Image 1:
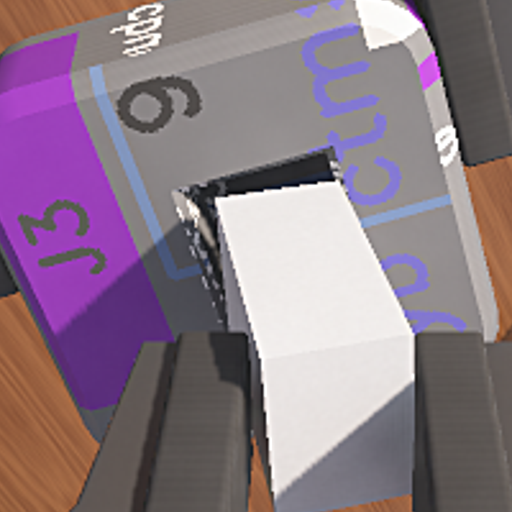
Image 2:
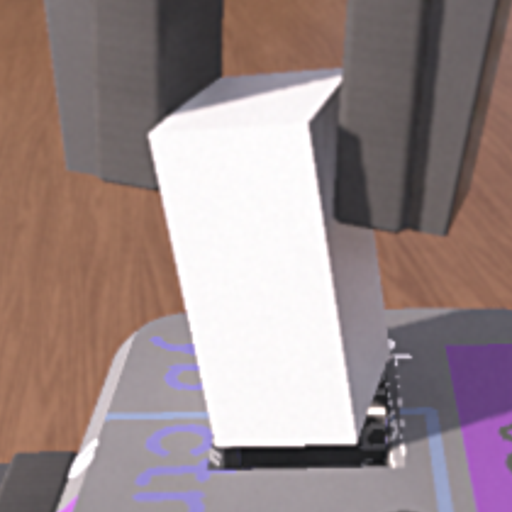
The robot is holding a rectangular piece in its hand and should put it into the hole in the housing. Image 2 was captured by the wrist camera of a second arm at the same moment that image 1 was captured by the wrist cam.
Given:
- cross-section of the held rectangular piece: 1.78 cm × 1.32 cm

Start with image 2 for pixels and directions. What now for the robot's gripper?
Tilt the rectangular piece's back end 7° to the right, pivoting on its tip. Roll it 12° anticlockwise, as seen from its back end. Then slide it straight in.

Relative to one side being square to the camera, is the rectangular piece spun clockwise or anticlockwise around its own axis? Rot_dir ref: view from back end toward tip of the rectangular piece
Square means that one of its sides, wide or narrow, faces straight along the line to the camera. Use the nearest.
clockwise

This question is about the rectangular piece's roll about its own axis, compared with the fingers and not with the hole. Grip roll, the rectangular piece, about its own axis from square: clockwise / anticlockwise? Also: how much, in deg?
anticlockwise, 3°
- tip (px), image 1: (283, 261)
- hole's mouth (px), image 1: (281, 254)
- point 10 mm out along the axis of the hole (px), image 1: (287, 306)
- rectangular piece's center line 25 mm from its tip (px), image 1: (331, 398)
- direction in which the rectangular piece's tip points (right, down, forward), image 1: [-0.26, -0.45, 0.86]
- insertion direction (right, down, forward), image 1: [-0.14, -0.48, 0.87]
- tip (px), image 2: (308, 396)
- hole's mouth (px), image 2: (308, 407)
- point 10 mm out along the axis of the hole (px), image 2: (306, 314)
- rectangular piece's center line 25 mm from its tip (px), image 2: (265, 149)
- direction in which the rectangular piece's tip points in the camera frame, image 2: [0.11, 0.90, 0.42]
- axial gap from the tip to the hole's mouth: 1.1 mm
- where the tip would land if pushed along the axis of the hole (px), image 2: (308, 406)
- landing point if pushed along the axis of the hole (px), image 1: (282, 256)

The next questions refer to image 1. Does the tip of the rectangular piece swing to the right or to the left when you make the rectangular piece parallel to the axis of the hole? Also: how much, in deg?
right, 7°

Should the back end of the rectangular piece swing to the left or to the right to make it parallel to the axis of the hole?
left
